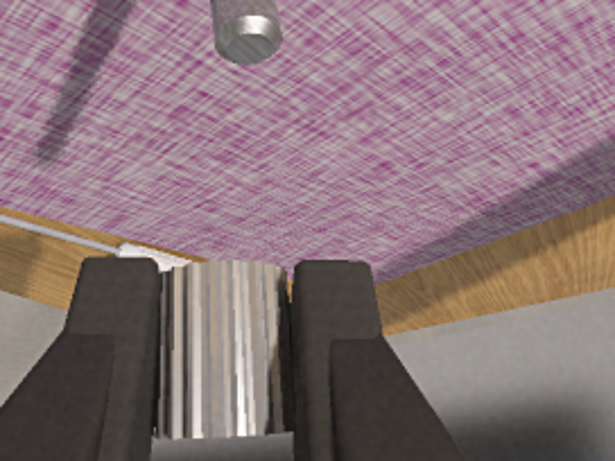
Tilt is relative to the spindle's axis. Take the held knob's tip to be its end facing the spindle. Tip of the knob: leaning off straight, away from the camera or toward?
Toward
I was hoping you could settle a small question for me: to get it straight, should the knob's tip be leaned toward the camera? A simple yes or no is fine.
No
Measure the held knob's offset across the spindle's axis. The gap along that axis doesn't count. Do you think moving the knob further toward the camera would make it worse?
No
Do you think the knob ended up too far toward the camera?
No
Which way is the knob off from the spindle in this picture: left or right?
left
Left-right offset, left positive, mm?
5.9 mm
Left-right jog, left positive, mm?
-5.9 mm
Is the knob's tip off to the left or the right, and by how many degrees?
The right, 3°
